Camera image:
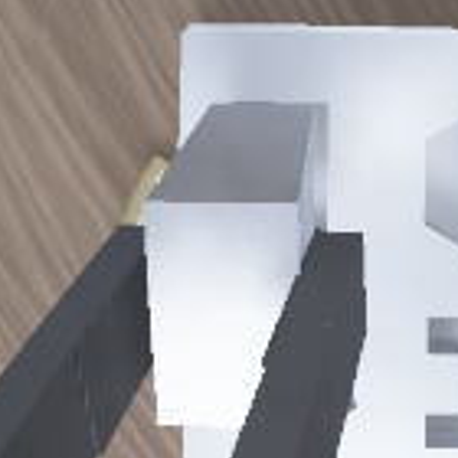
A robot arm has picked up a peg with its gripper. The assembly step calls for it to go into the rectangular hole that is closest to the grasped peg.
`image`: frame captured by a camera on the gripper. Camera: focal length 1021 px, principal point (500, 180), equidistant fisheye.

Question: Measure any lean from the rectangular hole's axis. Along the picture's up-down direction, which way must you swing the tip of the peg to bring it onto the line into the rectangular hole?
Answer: Downward

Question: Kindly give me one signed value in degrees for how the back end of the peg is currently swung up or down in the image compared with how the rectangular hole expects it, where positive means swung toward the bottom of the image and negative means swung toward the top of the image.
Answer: +12°

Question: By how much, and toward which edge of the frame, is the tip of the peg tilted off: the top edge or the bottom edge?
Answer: 12° toward the top edge

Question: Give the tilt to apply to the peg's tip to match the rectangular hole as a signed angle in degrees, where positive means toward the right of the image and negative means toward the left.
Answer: +3°

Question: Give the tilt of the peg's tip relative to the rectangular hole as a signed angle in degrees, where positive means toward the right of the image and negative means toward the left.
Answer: -3°
